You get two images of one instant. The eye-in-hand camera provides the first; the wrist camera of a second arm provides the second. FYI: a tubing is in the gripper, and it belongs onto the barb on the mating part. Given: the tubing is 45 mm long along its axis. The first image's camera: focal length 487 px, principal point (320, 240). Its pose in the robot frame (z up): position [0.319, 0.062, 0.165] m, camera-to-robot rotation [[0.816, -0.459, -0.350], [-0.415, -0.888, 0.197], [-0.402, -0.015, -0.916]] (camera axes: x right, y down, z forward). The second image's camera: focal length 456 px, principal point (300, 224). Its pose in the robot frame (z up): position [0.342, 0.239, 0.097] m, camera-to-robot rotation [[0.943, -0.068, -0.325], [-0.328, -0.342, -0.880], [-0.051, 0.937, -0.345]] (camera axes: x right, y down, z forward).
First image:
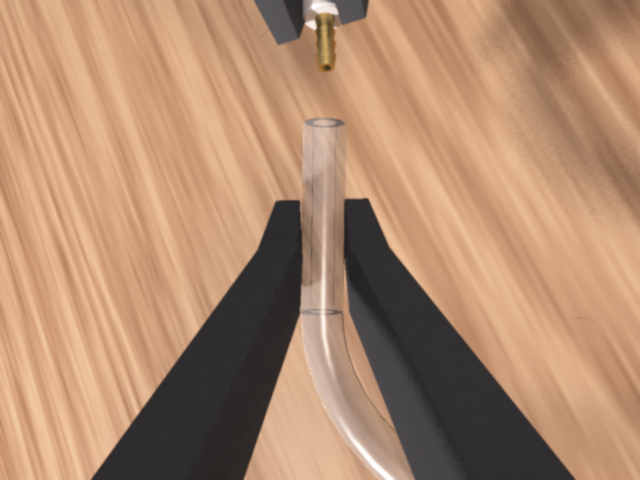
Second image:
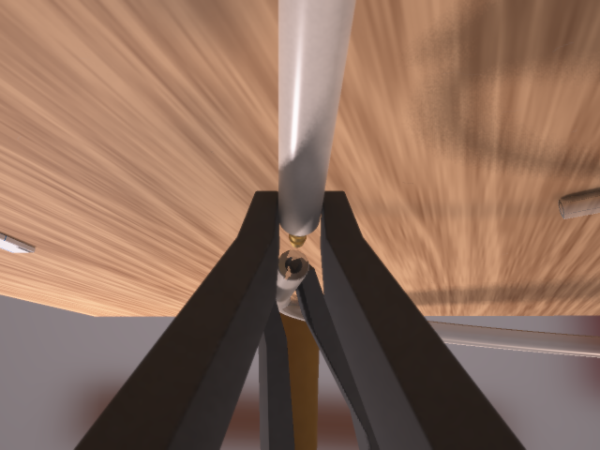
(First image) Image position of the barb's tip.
(326, 67)

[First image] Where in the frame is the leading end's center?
(324, 122)

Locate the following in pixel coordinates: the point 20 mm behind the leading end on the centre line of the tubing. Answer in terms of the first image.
(323, 207)

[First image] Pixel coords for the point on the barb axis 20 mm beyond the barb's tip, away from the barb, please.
(329, 145)

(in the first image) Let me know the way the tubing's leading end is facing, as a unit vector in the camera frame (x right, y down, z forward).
[0.02, -1.00, 0.01]

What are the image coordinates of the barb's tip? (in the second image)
(297, 241)

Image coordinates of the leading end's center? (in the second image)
(293, 264)

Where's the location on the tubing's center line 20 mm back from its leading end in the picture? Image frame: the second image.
(285, 279)

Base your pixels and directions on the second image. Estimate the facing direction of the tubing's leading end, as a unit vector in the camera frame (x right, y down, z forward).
[0.15, -0.33, -0.93]

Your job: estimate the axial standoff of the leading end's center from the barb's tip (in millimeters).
14.7

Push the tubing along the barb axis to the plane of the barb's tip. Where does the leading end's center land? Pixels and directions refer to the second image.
(295, 244)

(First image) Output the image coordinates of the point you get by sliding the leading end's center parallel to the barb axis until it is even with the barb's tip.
(322, 66)

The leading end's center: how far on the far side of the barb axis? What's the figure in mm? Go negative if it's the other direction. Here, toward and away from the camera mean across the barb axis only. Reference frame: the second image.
-1.0

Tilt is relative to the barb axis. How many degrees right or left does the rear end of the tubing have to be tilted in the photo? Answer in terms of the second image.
7° right.

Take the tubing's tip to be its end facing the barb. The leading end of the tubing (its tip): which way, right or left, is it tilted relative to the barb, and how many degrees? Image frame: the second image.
Right, 7°

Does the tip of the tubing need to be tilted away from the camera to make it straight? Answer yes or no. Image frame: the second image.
yes

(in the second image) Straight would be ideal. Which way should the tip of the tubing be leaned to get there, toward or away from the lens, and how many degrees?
Away from the lens, 9°

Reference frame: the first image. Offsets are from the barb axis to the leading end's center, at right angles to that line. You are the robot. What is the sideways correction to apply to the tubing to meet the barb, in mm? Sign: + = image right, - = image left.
+0.9 mm
